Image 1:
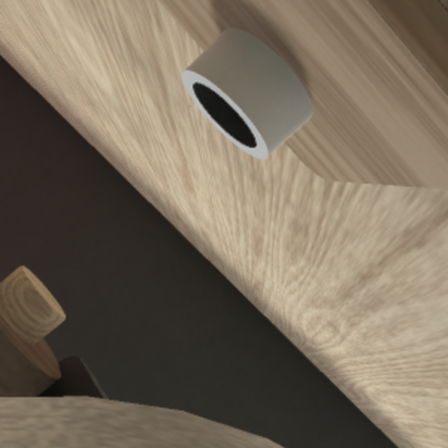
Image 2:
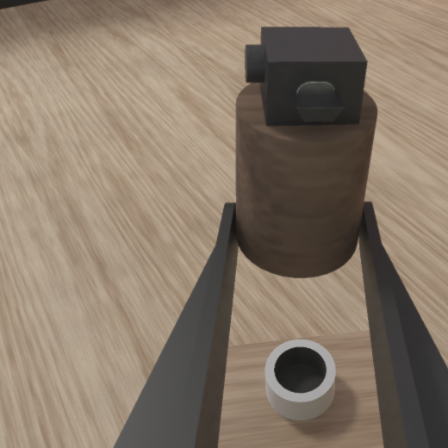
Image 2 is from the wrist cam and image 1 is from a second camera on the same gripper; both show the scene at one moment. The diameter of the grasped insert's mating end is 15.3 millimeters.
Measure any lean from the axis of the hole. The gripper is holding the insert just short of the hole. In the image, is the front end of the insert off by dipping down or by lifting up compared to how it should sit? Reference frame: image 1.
down
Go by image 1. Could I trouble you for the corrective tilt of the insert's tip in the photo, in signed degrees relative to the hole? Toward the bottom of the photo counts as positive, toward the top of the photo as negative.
-4°
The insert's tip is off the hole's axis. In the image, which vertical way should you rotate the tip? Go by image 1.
Up
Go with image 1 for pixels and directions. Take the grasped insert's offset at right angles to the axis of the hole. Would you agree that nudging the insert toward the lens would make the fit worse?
No
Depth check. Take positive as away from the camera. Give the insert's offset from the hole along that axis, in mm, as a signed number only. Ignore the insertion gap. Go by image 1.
+2
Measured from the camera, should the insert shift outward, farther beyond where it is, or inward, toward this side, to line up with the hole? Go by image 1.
Inward
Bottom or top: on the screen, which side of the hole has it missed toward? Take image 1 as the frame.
bottom
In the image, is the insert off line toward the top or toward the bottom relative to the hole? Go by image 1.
Toward the bottom
